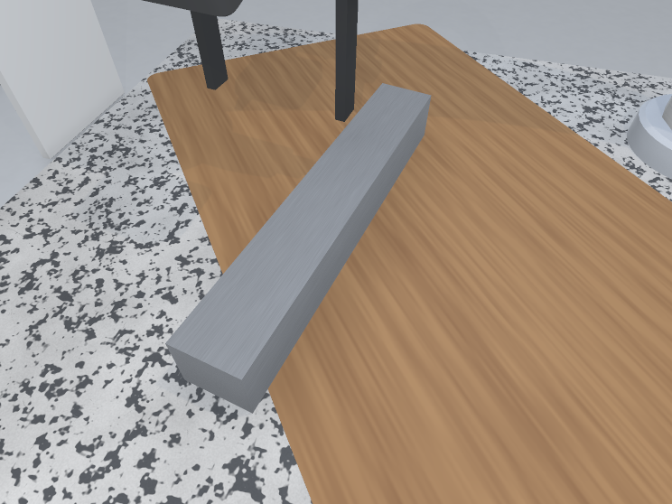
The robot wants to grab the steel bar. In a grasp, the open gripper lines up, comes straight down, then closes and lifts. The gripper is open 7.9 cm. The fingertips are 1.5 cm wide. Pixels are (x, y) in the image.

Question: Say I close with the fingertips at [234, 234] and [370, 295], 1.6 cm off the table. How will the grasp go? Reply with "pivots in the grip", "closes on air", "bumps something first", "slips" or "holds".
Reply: pivots in the grip
